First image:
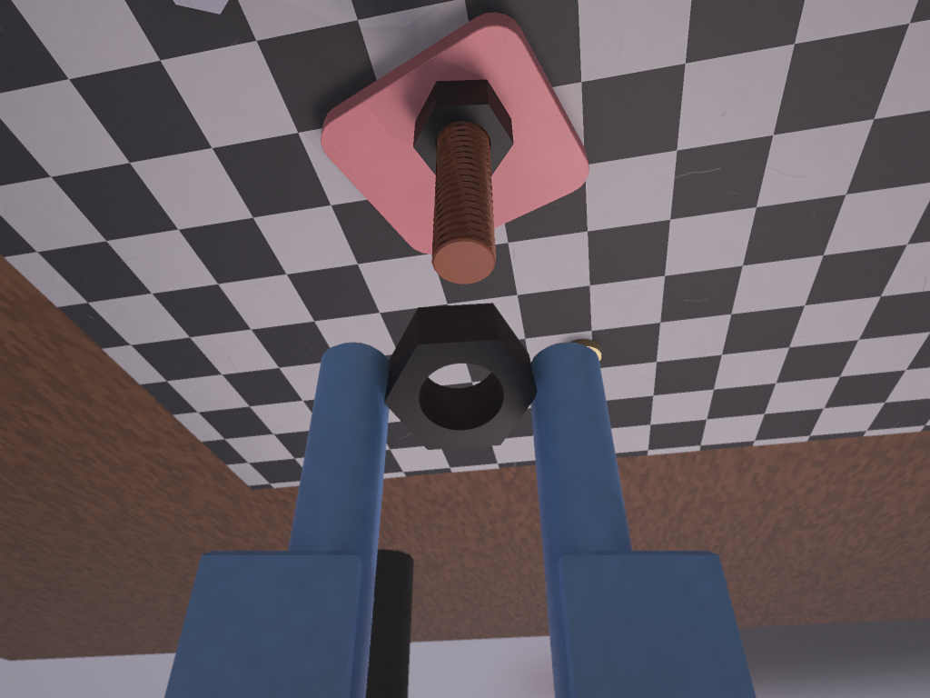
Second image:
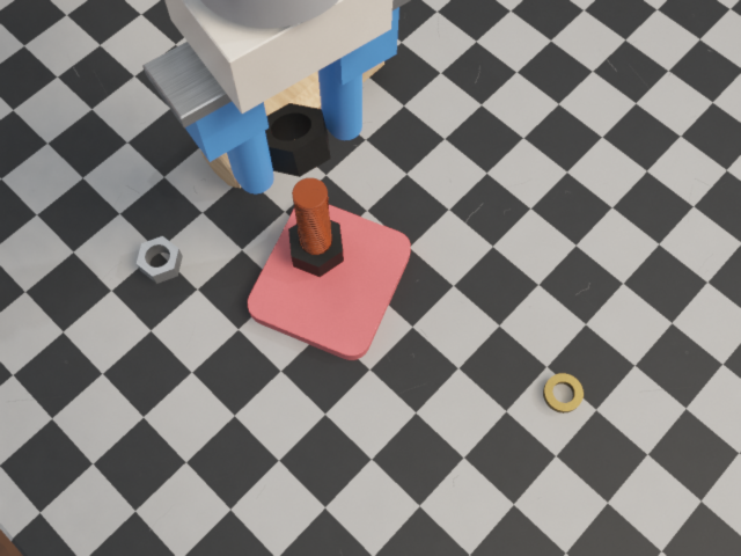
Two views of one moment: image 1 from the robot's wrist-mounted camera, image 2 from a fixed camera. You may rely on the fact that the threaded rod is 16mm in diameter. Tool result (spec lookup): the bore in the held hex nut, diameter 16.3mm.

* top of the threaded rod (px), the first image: (463, 263)
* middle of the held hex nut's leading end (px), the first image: (458, 357)
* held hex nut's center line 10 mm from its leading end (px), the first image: (460, 386)
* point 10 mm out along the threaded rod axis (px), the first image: (464, 293)
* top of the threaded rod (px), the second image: (309, 192)
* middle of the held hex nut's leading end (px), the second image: (298, 152)
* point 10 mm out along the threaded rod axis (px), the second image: (308, 181)
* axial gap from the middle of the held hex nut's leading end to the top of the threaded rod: 30.8 mm
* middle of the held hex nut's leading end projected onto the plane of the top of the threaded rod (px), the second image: (303, 188)
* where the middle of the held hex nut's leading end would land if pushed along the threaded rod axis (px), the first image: (458, 254)

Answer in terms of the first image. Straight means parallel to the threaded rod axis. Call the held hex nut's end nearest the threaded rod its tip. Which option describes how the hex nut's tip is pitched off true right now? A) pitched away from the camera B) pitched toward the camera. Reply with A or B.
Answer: A

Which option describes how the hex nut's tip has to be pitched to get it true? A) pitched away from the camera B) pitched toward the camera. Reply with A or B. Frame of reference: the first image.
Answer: B

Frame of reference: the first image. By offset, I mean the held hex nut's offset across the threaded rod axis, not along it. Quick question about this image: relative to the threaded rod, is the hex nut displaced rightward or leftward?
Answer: It's displaced leftward.

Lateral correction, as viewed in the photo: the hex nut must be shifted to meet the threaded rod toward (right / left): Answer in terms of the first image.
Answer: Right

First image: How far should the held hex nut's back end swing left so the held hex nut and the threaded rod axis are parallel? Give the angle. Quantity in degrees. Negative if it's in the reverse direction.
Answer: 3

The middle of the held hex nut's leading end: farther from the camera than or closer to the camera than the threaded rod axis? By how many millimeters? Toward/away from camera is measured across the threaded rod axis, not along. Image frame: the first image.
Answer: 3.1 mm closer

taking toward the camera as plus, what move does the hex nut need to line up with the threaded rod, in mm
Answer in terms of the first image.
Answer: -3.1 mm
